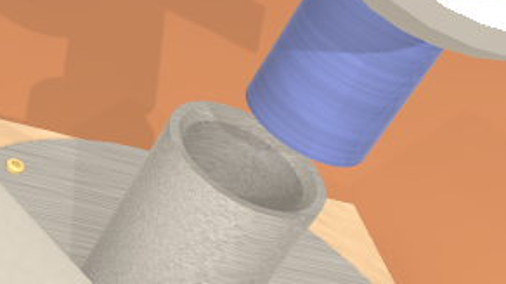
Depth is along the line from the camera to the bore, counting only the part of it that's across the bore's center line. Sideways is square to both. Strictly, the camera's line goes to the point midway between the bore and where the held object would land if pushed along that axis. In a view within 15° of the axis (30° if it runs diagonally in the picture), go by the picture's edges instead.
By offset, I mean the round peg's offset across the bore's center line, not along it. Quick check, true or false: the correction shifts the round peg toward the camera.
False
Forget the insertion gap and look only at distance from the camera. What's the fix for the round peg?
Move it away from the camera.
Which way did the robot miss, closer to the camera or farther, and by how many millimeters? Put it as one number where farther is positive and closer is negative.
-3.6 mm
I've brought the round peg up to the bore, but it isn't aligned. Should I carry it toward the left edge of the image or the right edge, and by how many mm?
The left edge, 5.4 mm
